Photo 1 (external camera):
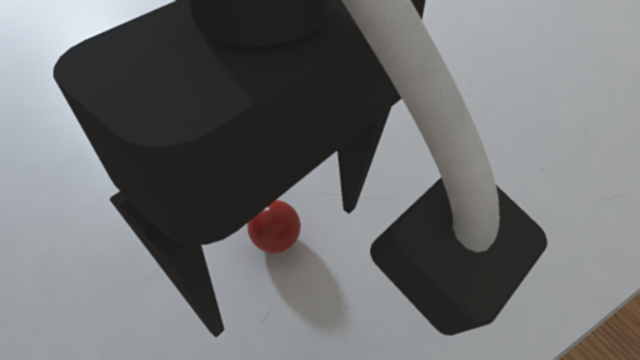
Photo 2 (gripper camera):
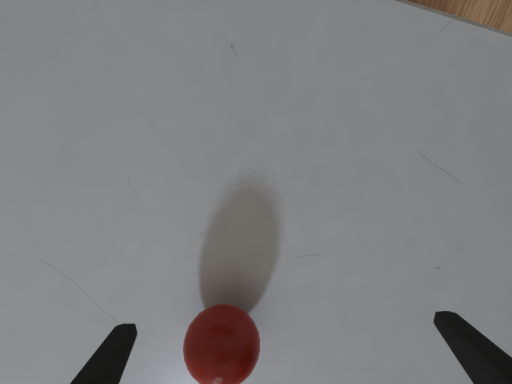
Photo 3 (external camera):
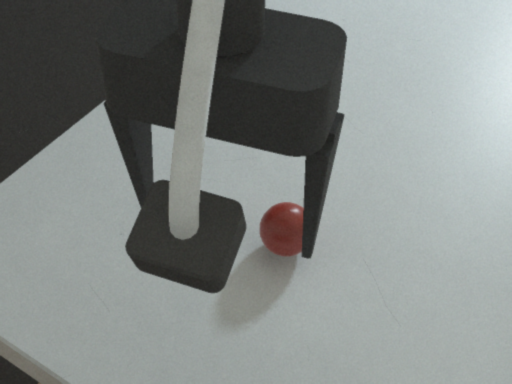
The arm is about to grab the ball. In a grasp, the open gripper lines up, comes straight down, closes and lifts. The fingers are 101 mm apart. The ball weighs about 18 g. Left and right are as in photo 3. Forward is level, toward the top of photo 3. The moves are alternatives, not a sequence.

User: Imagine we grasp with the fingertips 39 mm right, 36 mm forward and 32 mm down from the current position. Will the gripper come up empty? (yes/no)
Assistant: no

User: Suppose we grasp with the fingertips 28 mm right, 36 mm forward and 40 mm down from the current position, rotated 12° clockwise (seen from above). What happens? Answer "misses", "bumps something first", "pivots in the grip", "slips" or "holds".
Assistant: holds

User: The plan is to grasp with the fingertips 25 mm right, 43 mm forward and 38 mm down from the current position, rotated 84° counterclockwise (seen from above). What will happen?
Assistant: It slips out as the fingers close.

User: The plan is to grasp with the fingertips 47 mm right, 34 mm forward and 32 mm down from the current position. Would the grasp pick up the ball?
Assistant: Yes.

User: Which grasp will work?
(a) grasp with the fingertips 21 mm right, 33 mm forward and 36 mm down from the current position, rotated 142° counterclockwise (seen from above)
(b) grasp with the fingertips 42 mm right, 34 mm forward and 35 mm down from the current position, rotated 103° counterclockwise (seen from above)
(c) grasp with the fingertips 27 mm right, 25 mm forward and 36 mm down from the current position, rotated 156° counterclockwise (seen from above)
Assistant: (b)
